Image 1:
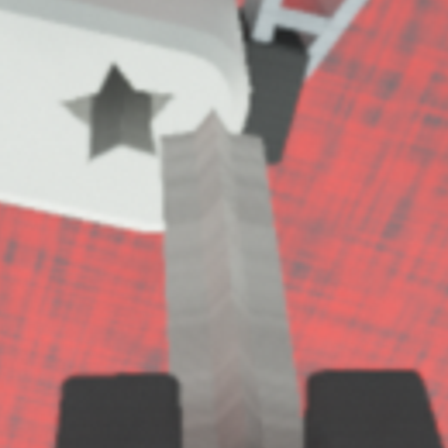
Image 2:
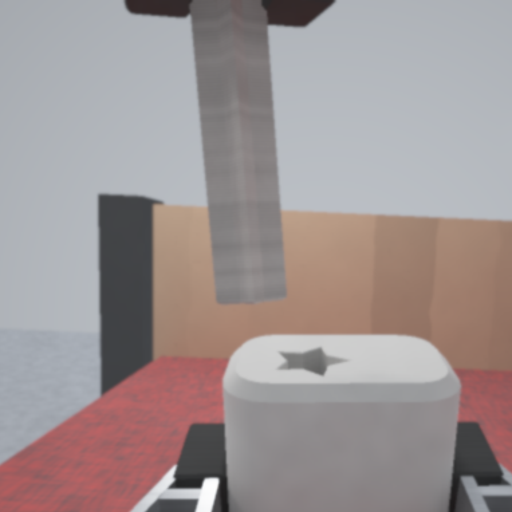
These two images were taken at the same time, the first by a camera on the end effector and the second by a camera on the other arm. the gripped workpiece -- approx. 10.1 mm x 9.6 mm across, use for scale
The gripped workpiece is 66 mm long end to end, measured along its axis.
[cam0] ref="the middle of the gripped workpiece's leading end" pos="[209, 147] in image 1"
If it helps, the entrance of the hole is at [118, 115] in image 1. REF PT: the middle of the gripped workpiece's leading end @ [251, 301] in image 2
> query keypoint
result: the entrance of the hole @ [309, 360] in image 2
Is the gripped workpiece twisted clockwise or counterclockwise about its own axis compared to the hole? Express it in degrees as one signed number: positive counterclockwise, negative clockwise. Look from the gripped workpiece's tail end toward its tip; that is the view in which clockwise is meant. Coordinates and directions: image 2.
-7
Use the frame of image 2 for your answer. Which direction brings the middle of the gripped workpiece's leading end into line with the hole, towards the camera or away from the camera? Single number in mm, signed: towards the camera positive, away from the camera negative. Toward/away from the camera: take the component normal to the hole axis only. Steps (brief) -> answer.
Image 2: tip at [251, 301], hole at [309, 360]
Image 1: tip at [209, 147], hole at [118, 115]
Let g be the gap along the axis, d the offset away from image 2's camera, and s the offset to the right in image 2
s ≈ -8.8 mm
In image 2 it looks 8.6 mm out along the axis: 0.93 g + 0.38 d + 0.02 s = 8.6
In image 1 it looks 2.6 mm out along the axis: 0.42 g + 0.9 d - 0.11 s = 2.6
Solving: g = 10.7 mm, d = -3.2 mm
Final answer: -3.2
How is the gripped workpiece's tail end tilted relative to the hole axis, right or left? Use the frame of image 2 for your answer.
Left
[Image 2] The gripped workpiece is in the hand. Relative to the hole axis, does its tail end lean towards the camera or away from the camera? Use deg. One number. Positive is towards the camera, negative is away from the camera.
-11
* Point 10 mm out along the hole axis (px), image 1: [116, 157]
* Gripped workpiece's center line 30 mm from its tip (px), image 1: [229, 370]
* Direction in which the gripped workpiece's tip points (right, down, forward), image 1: [-0.05, -0.58, 0.81]
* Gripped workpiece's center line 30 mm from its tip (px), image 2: [234, 87]
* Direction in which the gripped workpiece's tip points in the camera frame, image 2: [0.06, 0.99, 0.13]
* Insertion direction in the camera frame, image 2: [-0.01, 0.95, 0.31]
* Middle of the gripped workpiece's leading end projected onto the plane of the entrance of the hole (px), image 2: [253, 369]
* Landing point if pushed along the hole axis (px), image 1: [205, 103]
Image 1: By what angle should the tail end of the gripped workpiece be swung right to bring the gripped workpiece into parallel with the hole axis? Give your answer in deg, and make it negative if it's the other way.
-1
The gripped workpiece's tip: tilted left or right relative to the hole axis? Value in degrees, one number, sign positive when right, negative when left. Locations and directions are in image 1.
-1
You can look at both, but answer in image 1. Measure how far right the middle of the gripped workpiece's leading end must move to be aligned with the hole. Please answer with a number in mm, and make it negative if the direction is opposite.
-9.3
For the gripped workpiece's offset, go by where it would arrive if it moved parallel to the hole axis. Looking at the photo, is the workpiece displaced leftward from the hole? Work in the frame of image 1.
No
